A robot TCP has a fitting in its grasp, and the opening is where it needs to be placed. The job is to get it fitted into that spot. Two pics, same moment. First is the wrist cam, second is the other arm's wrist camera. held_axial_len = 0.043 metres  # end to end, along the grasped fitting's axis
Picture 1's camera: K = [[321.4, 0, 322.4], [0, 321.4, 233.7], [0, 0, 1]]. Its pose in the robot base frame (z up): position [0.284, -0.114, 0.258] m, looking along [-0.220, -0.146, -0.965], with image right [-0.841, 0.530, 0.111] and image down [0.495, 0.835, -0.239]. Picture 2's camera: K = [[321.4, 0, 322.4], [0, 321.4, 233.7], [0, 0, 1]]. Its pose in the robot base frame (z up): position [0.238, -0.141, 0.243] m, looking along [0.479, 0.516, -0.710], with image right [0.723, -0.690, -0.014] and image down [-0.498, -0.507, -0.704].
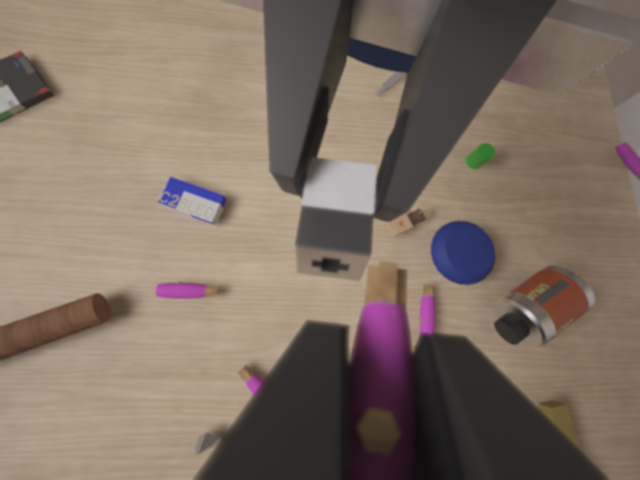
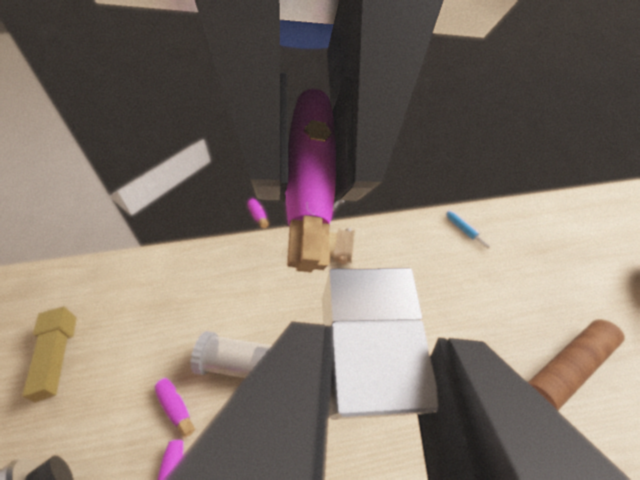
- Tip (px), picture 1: (387, 271)
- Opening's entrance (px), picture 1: (330, 265)
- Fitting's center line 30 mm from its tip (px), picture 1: (376, 443)
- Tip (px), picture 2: (307, 266)
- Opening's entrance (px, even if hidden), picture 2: (362, 283)
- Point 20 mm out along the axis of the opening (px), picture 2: (352, 205)
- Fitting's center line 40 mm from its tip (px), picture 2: (313, 114)
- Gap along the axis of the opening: 1.7 mm
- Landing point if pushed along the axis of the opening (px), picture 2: (307, 274)
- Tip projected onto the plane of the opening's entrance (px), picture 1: (387, 263)
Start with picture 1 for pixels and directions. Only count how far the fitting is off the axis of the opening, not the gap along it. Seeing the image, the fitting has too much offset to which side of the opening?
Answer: The right
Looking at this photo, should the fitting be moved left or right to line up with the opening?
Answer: It should be moved left.
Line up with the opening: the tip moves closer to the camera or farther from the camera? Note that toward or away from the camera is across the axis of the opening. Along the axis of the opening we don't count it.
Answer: Farther
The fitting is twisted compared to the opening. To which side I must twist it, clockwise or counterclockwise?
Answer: Clockwise
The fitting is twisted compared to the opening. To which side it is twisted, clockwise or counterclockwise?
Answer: Counterclockwise
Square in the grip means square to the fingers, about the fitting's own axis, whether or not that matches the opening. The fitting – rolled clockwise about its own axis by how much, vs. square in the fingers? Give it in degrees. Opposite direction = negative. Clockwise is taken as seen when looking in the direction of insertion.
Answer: -7
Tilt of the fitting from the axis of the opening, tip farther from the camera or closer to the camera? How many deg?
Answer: Farther, 6°
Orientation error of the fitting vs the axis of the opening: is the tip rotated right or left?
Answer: Right
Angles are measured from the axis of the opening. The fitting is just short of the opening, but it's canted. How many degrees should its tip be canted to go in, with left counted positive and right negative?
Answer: +3°
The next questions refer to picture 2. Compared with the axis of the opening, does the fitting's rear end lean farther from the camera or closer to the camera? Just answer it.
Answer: Closer
